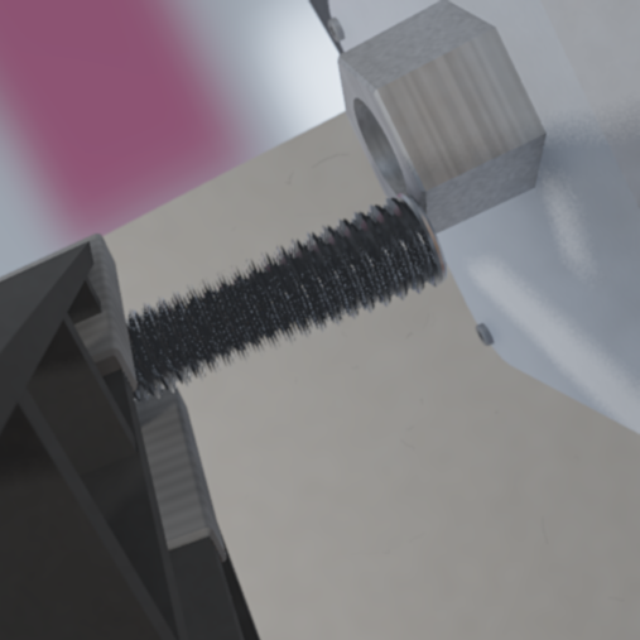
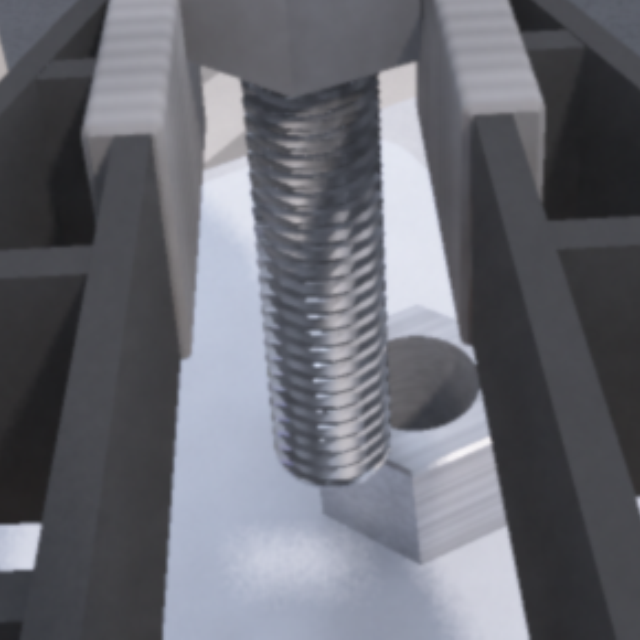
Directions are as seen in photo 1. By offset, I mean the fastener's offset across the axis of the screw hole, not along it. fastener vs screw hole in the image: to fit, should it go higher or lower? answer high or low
high
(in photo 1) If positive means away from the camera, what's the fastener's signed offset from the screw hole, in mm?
-3 mm
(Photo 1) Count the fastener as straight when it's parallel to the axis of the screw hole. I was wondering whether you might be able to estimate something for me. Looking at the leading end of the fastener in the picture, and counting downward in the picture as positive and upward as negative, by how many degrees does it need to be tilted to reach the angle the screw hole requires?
-3°
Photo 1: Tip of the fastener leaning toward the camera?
No
